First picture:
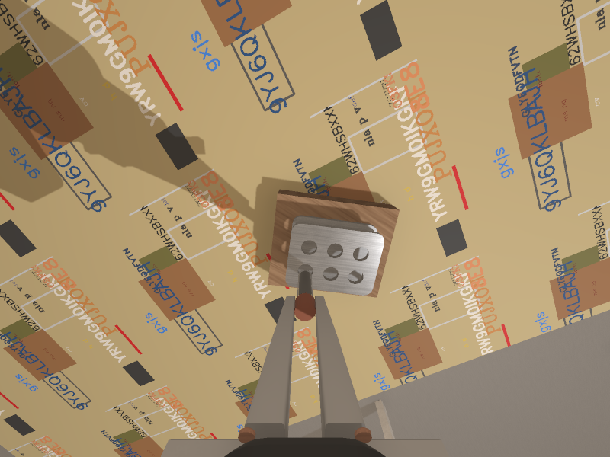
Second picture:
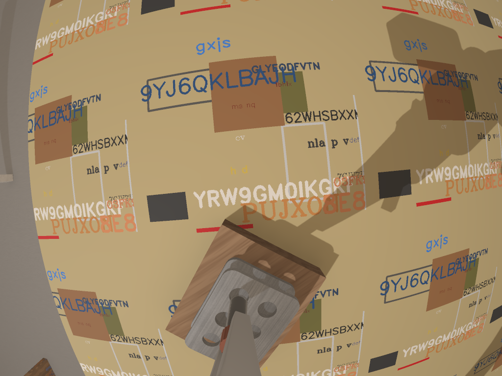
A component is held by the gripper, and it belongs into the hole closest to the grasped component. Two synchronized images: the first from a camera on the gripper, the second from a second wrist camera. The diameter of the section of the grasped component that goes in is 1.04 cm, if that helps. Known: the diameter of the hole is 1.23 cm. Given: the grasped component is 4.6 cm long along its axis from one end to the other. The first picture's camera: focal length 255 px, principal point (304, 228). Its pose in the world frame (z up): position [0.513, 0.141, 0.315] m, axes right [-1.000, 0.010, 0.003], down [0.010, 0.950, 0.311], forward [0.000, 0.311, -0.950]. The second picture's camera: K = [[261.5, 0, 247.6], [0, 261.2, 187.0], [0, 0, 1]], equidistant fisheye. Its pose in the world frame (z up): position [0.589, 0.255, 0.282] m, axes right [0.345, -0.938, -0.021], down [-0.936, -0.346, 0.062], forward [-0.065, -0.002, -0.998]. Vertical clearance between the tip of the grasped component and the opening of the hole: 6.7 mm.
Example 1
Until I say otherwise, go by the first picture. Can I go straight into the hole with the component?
Yes. It's lined up and straight, so push it straight in.
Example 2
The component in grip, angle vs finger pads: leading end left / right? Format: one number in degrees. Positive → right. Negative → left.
0
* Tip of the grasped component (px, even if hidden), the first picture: (305, 275)
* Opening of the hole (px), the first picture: (305, 271)
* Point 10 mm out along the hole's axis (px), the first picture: (305, 277)
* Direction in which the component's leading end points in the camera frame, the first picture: [0.00, -0.31, 0.95]
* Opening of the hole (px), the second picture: (238, 296)
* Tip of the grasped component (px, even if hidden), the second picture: (238, 301)
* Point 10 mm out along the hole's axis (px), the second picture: (238, 304)
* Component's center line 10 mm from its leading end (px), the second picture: (238, 309)
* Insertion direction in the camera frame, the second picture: [0.02, -0.06, 1.00]
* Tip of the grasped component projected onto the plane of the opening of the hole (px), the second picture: (239, 296)
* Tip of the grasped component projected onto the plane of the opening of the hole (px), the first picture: (305, 270)
